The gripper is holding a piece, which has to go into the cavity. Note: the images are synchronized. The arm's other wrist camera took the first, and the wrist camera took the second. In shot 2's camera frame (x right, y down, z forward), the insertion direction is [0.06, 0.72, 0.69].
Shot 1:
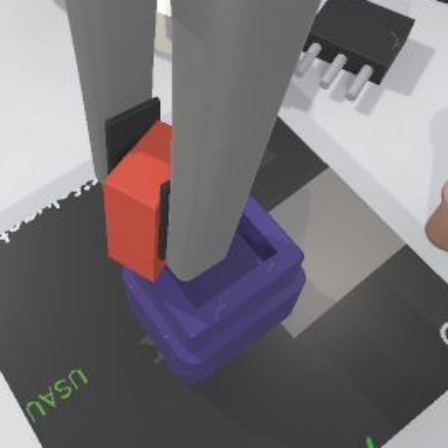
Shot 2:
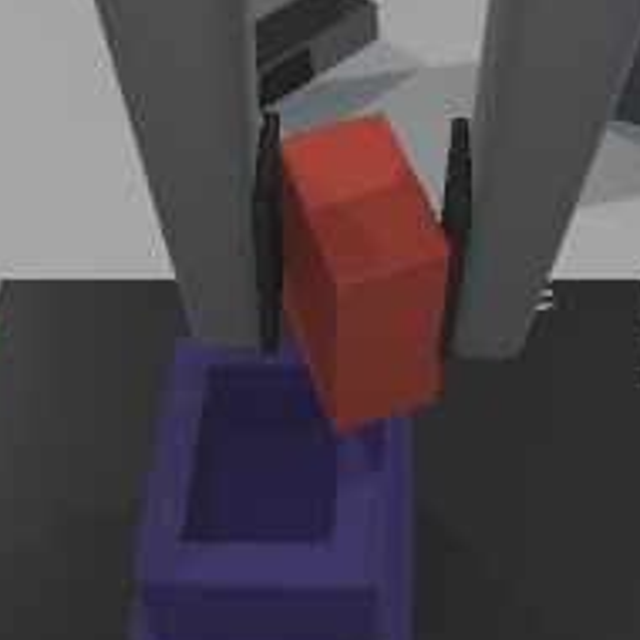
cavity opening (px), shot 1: (215, 253)
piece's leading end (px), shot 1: (154, 238)
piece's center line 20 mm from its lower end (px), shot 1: (156, 171)
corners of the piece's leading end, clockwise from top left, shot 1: (155, 198), (197, 221), (153, 283), (108, 256)
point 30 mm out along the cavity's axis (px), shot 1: (225, 170)
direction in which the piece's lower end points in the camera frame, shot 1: [-0.01, 0.63, 0.78]
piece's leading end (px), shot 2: (355, 348)
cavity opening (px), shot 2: (267, 449)
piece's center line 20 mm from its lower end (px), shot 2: (360, 213)
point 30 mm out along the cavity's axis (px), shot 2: (227, 209)
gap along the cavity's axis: 0.4 cm
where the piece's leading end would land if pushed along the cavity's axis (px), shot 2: (356, 374)
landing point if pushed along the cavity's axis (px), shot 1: (154, 246)
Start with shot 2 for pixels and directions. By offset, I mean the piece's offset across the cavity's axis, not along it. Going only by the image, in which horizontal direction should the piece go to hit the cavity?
Leftward
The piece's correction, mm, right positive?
-9 mm
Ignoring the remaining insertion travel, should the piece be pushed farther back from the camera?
No.
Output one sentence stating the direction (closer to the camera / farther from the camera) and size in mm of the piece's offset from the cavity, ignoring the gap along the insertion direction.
The piece is 7 mm farther from the camera.
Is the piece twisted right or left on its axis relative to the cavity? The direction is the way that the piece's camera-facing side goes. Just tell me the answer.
right
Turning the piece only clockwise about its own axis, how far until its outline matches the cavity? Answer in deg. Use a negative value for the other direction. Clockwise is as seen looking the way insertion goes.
+23
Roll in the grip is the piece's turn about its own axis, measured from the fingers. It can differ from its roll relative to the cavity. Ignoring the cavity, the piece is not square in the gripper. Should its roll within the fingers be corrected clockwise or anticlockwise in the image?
Clockwise
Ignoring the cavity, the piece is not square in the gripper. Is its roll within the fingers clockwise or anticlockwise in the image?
Anticlockwise
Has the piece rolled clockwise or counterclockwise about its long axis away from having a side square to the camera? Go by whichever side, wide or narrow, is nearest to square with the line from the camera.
counterclockwise
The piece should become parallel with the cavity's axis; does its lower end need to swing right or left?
right
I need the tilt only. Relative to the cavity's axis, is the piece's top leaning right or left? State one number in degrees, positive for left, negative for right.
-3
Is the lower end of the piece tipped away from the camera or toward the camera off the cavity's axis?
away
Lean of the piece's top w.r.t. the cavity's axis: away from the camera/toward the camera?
toward
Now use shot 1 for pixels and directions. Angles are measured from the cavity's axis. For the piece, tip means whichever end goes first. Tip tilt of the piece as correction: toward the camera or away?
As correction, the tip should be tilted 7° away from the camera.
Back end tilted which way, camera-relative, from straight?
Away from the camera.
